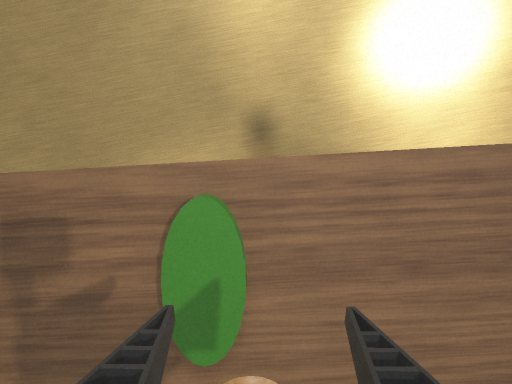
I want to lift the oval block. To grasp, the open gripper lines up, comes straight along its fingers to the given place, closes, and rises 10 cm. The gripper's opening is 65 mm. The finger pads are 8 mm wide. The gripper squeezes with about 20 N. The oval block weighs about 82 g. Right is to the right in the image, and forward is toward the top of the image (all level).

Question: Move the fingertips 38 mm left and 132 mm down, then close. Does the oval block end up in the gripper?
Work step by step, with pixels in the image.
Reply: Open fingertips: (162, 224) and (252, 225)
Their height above the table: 9 mm
Way in: clear.
The fingers overlap it by 6 mm from their tips.
Width at the pads: 49 mm
Once gripped, the pads press on it about 20° from head-on.
Weight: about 82 g
Center of mass: (204, 281)
The pads can hold that.
Answer: Yes

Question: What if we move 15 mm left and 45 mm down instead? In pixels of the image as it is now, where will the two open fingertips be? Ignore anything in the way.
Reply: (164, 269) and (294, 270)

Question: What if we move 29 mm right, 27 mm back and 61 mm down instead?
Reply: (253, 305) and (371, 306)
